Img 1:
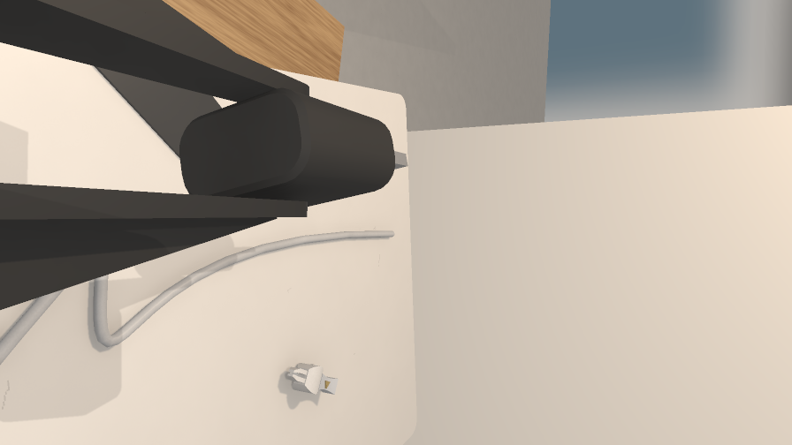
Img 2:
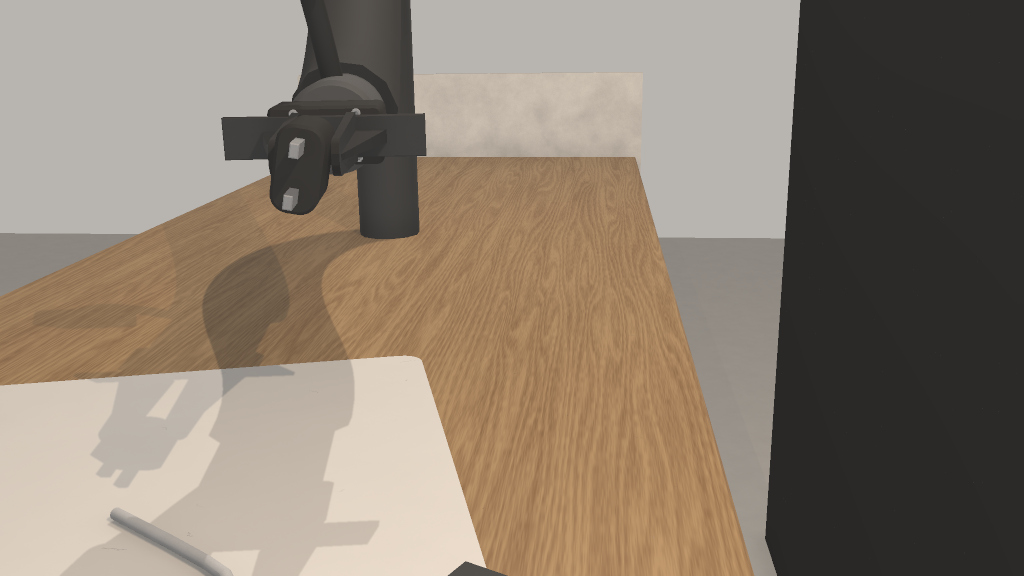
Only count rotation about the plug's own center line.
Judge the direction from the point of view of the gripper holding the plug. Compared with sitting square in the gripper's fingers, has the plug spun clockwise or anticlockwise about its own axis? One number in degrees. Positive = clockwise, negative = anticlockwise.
-11
